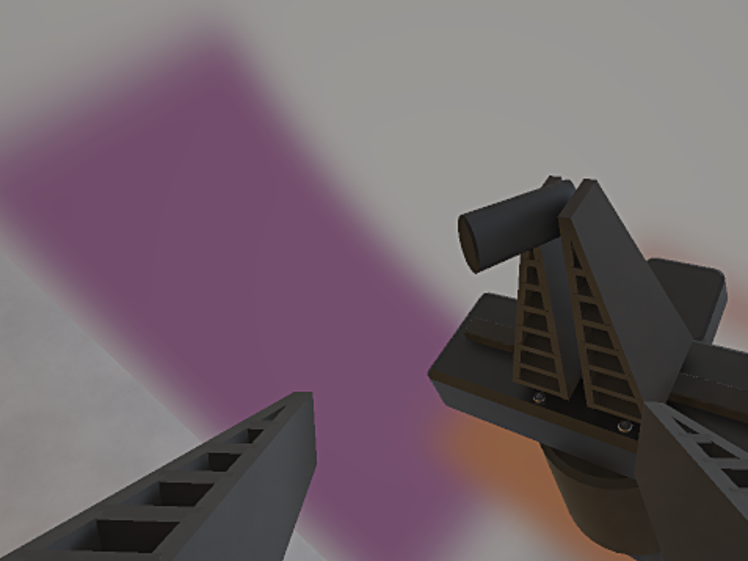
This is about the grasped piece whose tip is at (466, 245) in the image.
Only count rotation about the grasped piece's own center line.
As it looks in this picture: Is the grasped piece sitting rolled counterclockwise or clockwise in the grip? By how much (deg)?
16° counterclockwise

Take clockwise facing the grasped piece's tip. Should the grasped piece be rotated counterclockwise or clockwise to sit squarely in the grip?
Clockwise

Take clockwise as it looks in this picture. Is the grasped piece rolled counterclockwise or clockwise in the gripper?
Counterclockwise

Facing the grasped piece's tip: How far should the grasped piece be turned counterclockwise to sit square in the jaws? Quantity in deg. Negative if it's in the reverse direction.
-16
